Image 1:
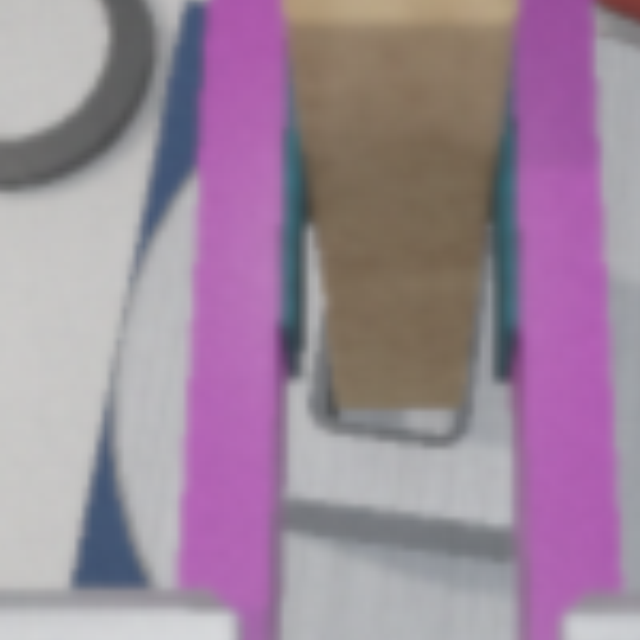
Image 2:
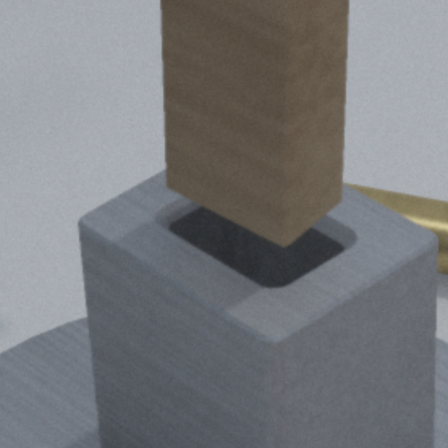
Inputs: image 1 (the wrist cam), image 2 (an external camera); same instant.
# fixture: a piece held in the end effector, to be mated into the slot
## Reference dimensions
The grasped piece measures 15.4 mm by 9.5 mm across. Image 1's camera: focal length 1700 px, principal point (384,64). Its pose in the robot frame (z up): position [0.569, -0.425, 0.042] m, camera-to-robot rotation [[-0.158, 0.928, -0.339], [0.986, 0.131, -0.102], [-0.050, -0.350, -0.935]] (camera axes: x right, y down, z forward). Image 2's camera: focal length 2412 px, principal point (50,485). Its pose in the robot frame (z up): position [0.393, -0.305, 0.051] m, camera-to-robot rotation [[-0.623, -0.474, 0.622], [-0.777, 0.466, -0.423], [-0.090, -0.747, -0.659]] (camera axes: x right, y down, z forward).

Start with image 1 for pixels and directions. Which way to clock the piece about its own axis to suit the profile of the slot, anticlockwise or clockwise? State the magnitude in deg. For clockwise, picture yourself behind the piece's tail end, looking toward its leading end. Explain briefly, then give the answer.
Across its leading end, its midline runs from (348,313) to (450,313)
Matched to the slot, that would run from (349,306) to (450,320)
So it's rolled about 8° anticlockwise
=> Clockwise, 8°
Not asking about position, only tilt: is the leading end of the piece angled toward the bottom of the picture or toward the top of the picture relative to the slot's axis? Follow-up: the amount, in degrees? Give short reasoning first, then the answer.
Leading end at (399,313)
30 mm back along its center line: (400,170)
If it were straight, that would be at (379,207)
The difference has a component of 37.4 px toward the top of the picture
At about 15.86 px/mm, that's 37.4 / 15.86 = 2.4 mm
Its tail end leans asin(2.4 / 30) = 5° that way, so its leading end points toward the bottom of the picture
=> Down, 5°
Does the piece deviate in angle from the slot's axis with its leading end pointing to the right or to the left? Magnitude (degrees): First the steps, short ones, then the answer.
Leading end at (399,313)
30 mm back along its center line: (400,170)
If it were straight, that would be at (379,207)
The difference has a component of 20.8 px to the right
At about 16.47 px/mm, that's 20.8 / 16.47 = 1.3 mm
Its tail end leans asin(1.3 / 30) = 2° that way, so its leading end points to the left
=> Left, 2°
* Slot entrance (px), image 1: (401,322)
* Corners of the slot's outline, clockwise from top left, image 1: (352,216), (478,231), (452,433), (321,415)
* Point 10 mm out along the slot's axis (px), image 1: (395,293)
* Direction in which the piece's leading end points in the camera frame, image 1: [0.01, 0.42, 0.91]
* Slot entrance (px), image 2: (255,227)
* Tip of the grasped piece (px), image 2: (253,199)
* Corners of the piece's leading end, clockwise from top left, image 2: (174,192), (224,152), (333,206), (283,247)
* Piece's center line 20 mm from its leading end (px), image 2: (253,32)
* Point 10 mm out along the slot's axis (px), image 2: (251,143)
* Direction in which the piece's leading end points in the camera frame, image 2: [0.06, 0.69, 0.72]
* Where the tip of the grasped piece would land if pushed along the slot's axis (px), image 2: (254,227)
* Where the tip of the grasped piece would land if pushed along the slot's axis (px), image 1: (401,322)
